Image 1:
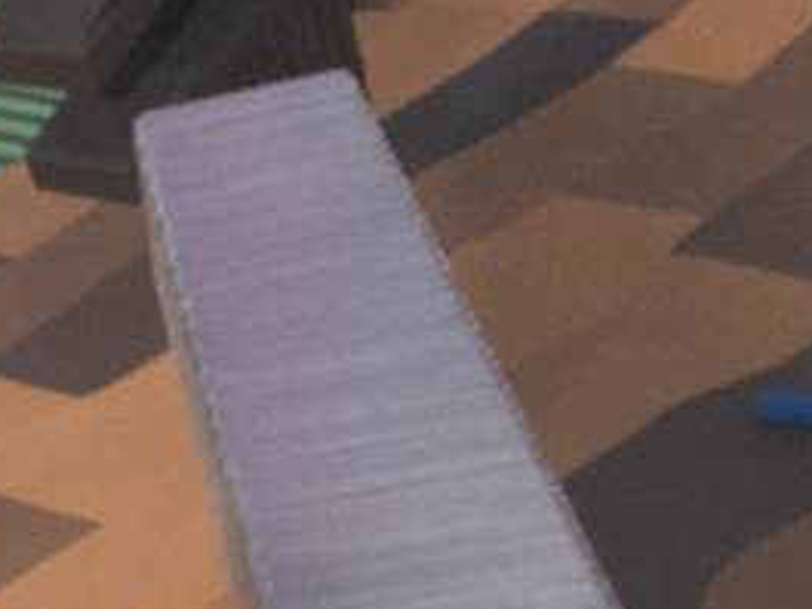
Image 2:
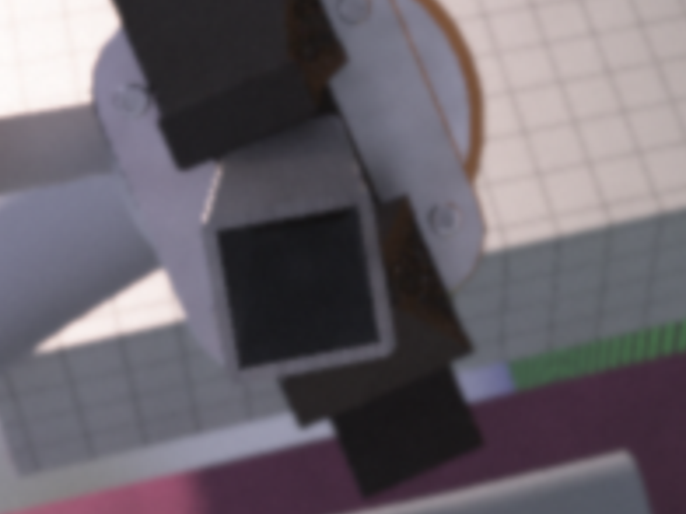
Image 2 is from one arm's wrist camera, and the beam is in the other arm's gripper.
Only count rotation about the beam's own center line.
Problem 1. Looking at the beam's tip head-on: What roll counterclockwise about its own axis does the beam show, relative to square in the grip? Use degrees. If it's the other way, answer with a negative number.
-14
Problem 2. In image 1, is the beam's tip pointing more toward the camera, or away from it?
Away
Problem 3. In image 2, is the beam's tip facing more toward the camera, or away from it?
Toward
